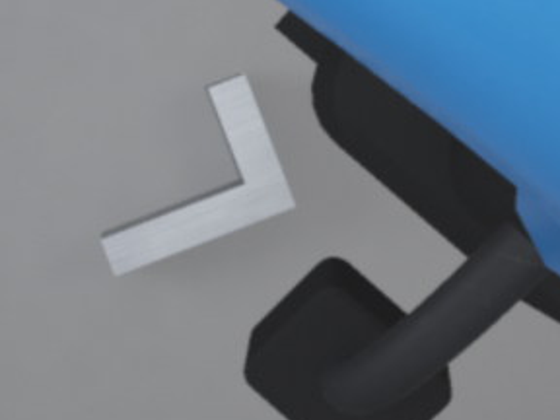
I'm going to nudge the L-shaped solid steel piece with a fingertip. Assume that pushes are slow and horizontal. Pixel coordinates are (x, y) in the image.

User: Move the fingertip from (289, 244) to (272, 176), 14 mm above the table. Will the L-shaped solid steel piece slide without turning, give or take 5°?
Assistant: No
